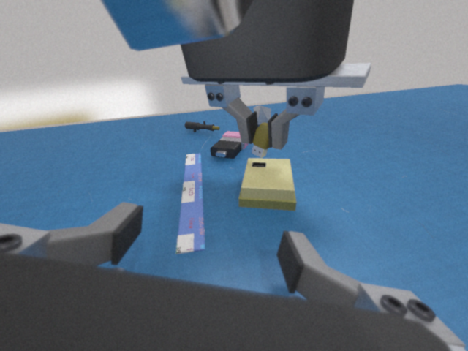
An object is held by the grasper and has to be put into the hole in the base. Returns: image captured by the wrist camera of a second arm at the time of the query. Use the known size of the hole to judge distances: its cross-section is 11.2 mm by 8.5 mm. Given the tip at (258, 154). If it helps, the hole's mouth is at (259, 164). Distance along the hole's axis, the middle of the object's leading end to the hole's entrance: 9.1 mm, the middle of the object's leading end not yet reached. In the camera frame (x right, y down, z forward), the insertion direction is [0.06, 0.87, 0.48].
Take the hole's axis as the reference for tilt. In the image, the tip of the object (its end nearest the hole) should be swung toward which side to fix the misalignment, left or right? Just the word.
right
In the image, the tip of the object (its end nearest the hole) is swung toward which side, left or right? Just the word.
left
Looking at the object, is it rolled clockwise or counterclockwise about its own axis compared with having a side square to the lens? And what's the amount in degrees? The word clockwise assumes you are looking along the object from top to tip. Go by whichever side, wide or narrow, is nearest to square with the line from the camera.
Unclear from this view: somewhere between 45° clockwise and 7° clockwise. I'd look again from closer, or from another side.
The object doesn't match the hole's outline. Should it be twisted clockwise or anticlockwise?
anticlockwise
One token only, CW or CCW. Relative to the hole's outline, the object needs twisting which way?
CCW
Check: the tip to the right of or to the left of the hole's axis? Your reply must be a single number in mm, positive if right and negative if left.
-0.5
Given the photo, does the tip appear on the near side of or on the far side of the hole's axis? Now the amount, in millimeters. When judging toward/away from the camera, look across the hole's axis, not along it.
far side, 1.4 mm
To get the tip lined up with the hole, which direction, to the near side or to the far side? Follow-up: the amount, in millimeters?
near side, 1.4 mm
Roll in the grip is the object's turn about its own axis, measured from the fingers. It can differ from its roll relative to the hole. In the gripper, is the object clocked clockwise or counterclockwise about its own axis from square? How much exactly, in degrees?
Can't tell exactly from this view: probably between 34° clockwise and 3° counterclockwise. I'd look again from closer, or from another side.
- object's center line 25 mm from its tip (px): (267, 125)
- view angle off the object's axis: 66°
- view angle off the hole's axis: 63°
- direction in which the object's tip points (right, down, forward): [-0.19, 0.83, 0.52]
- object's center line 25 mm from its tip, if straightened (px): (259, 124)
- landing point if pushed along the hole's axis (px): (258, 164)
